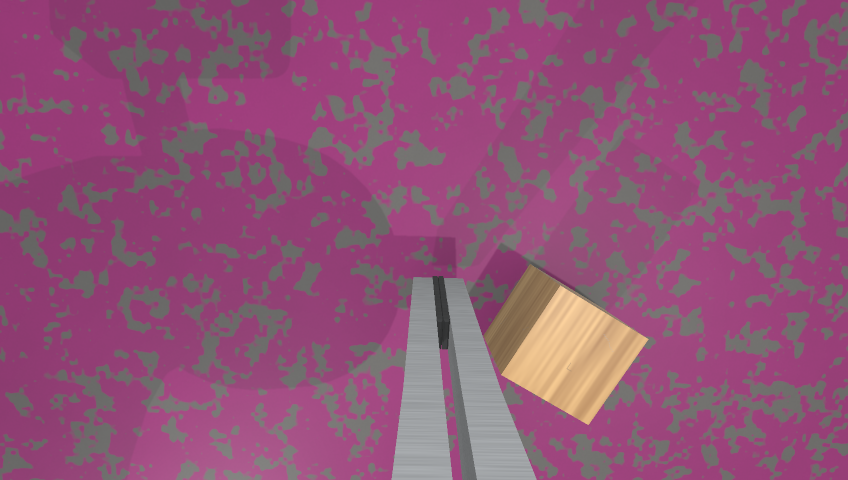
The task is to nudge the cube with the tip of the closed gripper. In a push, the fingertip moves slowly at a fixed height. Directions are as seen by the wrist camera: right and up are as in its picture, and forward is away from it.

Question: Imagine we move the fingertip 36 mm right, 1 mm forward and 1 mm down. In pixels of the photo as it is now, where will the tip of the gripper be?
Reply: (535, 289)

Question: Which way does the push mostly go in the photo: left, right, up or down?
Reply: right

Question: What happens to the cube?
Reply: It slides, and turns clockwise by about 20° (seen from above).
